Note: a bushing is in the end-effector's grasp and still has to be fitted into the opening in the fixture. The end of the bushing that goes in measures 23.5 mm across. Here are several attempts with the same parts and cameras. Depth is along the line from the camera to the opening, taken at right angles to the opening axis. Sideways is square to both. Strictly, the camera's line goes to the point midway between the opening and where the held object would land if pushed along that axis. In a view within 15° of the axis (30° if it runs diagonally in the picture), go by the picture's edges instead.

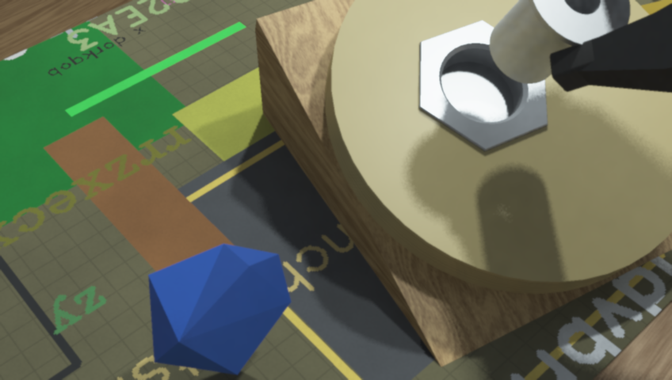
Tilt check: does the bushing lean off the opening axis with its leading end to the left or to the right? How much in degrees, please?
left, 7.6 degrees
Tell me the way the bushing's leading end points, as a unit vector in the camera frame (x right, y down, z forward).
[-0.27, 0.30, 0.91]
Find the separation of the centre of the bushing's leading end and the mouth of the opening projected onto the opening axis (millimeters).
20.9 mm

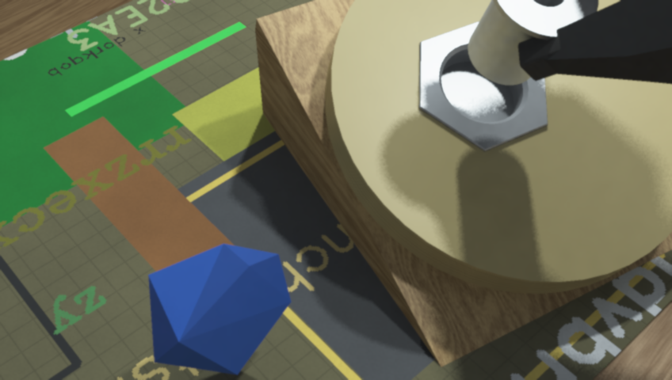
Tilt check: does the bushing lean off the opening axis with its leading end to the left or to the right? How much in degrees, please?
0.0 degrees
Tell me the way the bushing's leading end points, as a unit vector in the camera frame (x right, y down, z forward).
[-0.17, 0.39, 0.91]
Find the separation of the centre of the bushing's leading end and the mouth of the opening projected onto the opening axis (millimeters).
18.1 mm
